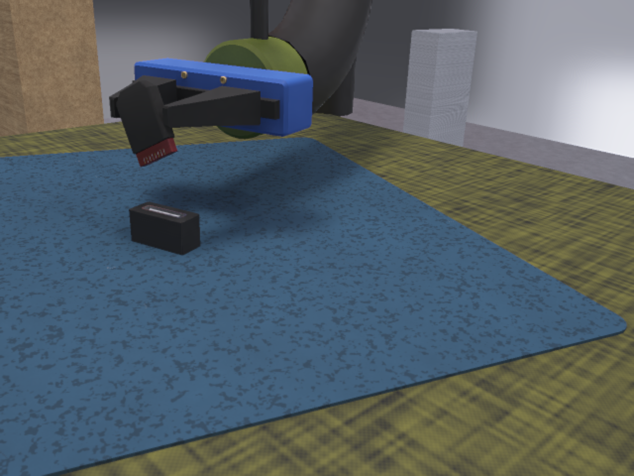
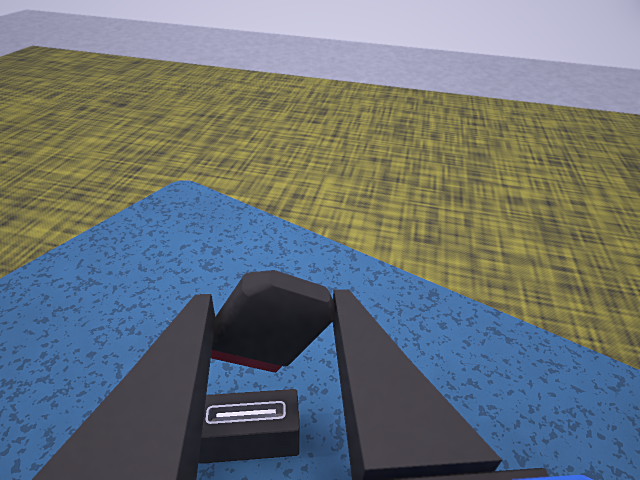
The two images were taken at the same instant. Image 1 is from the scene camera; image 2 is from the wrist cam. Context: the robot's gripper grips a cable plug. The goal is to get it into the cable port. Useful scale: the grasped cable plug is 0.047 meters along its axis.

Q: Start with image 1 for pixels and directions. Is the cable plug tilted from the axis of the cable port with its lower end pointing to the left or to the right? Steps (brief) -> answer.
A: Lower end at (158, 159)
30 mm back along its center line: (142, 113)
If it were straight, that would be at (155, 111)
The difference has a component of 13.5 px to the left
At about 1.68 px/mm, that's 13.5 / 1.68 = 8.0 mm
Its top leans asin(8.0 / 30) = 15° that way, so its lower end points to the right
Answer: Right
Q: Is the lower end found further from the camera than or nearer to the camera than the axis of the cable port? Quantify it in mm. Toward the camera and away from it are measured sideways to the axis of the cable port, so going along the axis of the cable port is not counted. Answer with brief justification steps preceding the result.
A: Image 1: lower end at (158, 159), cable port at (163, 211)
Image 2: lower end at (239, 358), cable port at (246, 412)
Let g be the gap along the axis, d the offset away from image 1's camera, and s the offset to the right in image 1
s ≈ -1.2 mm
In image 1 it looks 32.5 mm out along the axis: 0.94 g + 0.34 d = 32.5
In image 2 it looks 18.8 mm out along the axis: 0.49 g - 0.73 d - 0.48 s = 18.8
Solving: g = 35.1 mm, d = -1.4 mm
Answer: Nearer, 1.4 mm
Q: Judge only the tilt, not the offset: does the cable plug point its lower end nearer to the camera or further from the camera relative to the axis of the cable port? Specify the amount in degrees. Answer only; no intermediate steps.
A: Nearer, 24 degrees
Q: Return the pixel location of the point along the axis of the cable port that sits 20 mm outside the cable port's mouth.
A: (162, 181)
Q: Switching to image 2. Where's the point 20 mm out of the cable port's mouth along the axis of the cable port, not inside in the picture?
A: (242, 385)
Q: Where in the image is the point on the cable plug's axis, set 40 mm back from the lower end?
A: (289, 299)
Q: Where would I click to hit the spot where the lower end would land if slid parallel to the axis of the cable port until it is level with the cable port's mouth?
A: (246, 408)
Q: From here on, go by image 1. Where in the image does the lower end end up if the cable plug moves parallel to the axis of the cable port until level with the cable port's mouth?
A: (162, 212)
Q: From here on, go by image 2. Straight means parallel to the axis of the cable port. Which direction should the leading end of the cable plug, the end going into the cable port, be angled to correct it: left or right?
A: right
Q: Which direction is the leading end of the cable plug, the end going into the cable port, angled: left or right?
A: left
